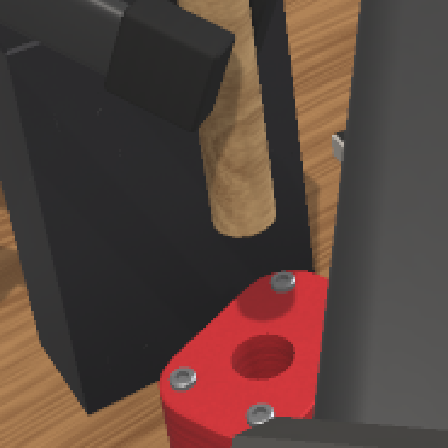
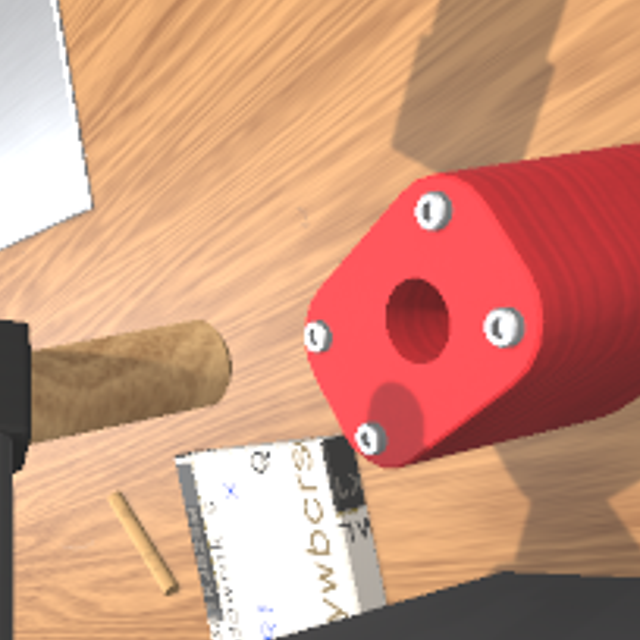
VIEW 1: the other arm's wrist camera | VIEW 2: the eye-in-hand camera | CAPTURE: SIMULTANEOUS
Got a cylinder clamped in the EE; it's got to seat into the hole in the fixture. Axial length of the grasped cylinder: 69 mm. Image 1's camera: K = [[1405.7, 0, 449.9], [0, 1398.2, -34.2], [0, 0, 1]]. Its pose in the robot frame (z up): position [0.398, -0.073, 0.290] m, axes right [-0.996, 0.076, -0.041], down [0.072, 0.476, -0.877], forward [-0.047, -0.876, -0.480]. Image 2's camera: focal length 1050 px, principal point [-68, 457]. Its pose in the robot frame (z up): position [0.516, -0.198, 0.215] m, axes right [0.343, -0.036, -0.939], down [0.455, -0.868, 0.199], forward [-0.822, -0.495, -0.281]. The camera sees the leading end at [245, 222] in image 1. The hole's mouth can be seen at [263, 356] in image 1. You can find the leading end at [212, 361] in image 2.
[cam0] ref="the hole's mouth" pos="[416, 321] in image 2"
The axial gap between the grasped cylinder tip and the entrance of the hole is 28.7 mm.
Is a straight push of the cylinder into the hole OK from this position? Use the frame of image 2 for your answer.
Yes. It's lined up and straight, so slide it straight in.
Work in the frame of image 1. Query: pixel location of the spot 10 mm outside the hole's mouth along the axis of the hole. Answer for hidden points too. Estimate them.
[256, 311]
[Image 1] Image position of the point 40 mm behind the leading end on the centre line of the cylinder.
[214, 3]
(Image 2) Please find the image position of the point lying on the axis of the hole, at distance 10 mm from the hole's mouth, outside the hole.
[348, 335]
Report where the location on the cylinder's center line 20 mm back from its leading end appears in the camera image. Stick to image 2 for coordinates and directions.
[53, 393]
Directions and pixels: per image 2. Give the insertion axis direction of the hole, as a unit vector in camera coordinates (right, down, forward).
[0.94, -0.20, 0.28]
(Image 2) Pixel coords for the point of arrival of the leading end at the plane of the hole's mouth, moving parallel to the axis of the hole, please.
[415, 320]
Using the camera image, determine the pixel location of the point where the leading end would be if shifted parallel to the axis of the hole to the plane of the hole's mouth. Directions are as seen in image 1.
[264, 356]
